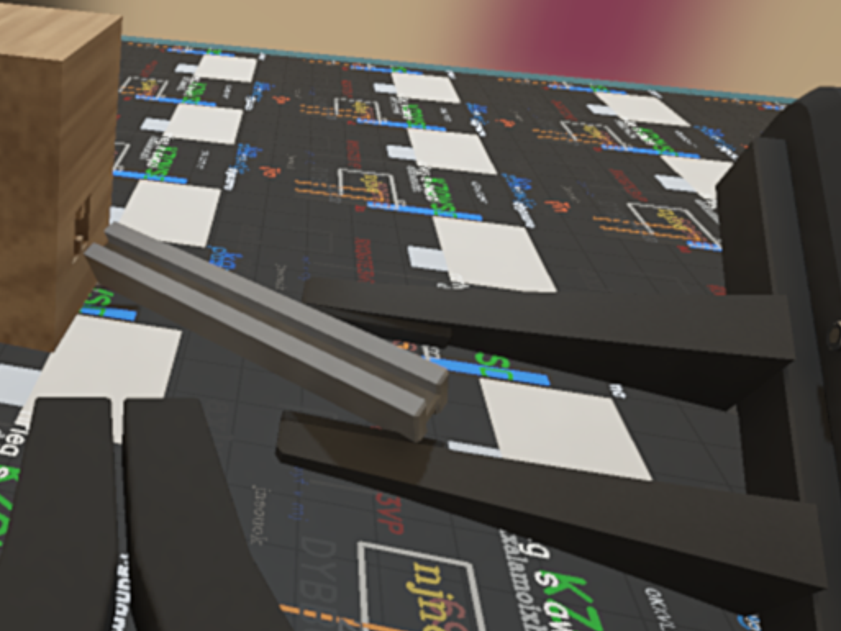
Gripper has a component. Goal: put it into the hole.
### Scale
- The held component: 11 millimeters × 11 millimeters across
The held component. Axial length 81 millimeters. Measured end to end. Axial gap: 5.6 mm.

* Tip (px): [104, 251]
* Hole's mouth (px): [82, 228]
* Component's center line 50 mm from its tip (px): [286, 338]
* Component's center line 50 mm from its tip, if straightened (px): [324, 287]
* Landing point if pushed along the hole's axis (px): [81, 247]
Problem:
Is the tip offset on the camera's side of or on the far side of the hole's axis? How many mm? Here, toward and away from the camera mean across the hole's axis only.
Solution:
Far side, 2.2 mm
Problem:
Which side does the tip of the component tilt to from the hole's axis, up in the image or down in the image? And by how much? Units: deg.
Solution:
Up, 13°
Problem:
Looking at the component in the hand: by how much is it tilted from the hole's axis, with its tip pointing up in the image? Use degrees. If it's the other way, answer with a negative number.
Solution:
13
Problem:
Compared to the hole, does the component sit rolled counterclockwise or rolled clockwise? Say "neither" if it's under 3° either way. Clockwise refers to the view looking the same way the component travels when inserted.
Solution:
Counterclockwise
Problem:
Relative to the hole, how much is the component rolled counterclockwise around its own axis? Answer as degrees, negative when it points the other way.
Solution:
30
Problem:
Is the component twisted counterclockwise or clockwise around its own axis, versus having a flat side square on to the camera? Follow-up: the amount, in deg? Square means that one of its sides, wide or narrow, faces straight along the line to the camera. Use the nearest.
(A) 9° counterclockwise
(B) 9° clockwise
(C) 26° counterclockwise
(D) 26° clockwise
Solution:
D
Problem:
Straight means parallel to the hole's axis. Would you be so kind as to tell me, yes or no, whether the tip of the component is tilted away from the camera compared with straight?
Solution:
Yes
